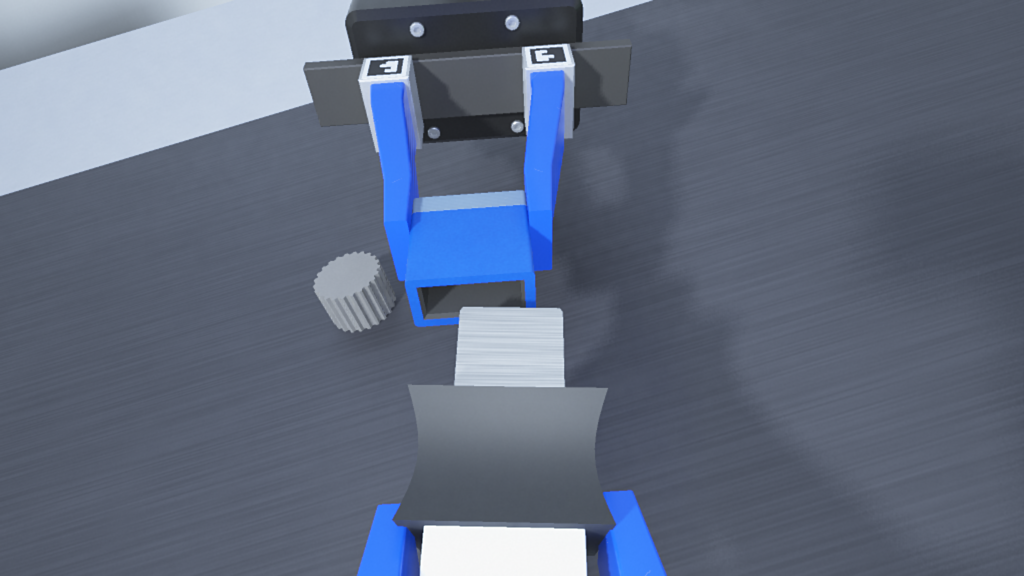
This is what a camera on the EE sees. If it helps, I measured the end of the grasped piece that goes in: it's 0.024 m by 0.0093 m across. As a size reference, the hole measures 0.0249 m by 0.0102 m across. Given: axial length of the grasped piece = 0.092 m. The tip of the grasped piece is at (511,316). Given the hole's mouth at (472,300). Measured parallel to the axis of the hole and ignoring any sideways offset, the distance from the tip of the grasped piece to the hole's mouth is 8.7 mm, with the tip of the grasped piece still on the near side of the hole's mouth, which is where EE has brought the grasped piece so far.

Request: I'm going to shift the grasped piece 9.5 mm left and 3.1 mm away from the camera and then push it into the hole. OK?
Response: No. Tilt the grasped piece's rear end 4° right and 13° towards the camera, pivoting on its tip. Roll it 2° counterclockwise, as seen from its rear end. Then make that move, and guide it straight in.
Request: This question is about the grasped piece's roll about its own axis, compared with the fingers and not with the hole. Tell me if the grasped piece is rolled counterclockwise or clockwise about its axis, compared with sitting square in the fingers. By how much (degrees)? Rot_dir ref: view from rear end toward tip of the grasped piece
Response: counterclockwise, 1°
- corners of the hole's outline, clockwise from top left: (420,289), (520,282), (522,310), (426,317)
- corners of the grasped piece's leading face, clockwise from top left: (463,306), (559,308), (557,325), (465,324)
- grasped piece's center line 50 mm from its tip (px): (505,537)
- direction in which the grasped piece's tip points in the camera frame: [0.02, -0.85, 0.52]
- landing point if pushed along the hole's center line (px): (509,290)
